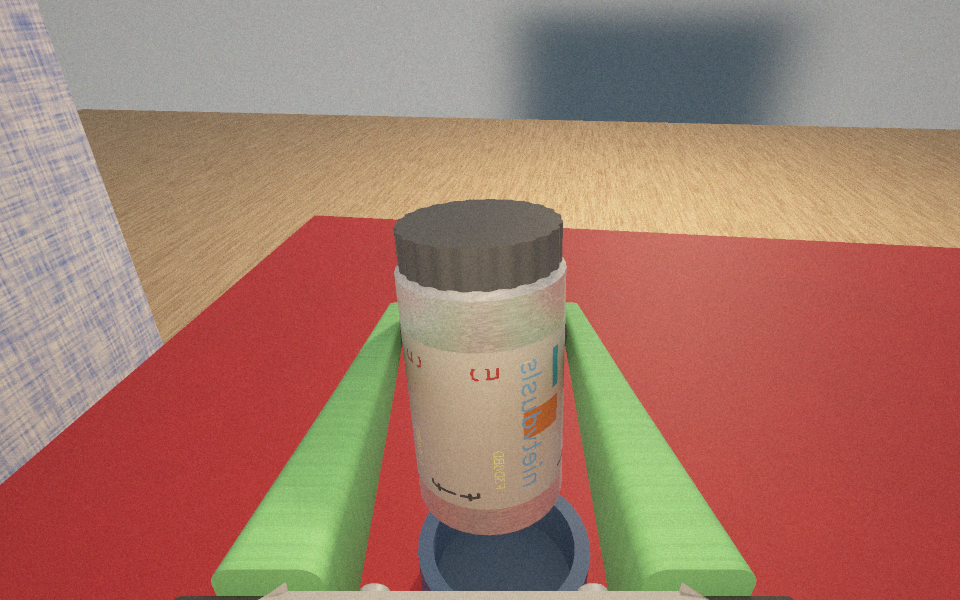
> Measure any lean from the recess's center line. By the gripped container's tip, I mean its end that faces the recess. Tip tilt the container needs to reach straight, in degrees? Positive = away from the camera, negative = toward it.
+5°
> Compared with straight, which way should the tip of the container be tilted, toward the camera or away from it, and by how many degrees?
Away from the camera, 5°
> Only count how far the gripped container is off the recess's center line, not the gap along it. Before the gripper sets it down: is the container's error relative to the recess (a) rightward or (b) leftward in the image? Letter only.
b
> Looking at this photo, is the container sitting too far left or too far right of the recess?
It's sitting too far left.
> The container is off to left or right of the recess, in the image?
Left
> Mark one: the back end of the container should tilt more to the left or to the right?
right
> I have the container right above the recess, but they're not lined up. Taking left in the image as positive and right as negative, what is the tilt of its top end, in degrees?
2°
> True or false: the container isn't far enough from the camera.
False
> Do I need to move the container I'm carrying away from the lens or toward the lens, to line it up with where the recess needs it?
I need to move it toward the lens.
